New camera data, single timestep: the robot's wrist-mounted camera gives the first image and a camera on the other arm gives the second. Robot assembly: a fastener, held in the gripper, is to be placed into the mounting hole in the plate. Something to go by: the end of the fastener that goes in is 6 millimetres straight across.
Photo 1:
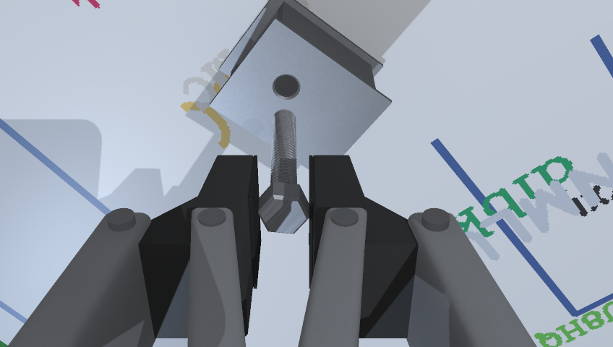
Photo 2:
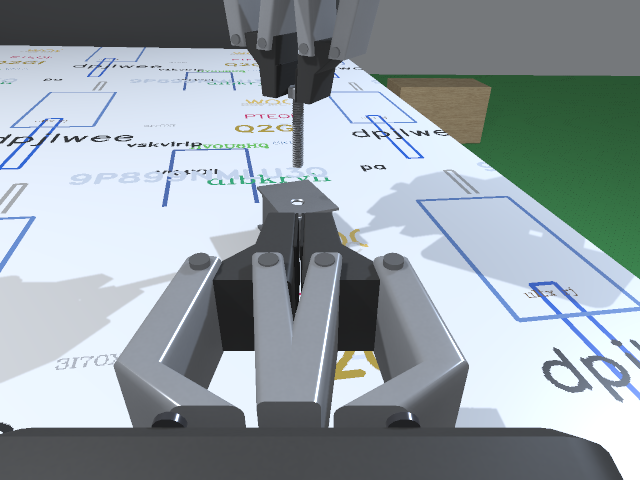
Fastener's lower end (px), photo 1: (284, 119)
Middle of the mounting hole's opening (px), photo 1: (286, 87)
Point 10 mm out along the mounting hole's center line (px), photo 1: (285, 103)
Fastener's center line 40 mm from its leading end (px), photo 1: (283, 211)
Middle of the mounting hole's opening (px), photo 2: (297, 201)
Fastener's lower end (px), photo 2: (297, 166)
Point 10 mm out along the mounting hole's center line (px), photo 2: (298, 185)
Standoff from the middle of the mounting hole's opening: 21 mm
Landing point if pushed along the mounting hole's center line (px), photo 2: (296, 202)
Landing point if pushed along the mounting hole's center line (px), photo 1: (286, 83)

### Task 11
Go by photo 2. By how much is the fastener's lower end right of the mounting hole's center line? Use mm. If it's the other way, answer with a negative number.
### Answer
-1

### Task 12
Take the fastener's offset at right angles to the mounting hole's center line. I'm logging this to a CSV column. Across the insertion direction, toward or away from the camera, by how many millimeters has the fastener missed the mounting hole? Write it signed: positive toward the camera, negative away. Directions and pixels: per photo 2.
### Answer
1
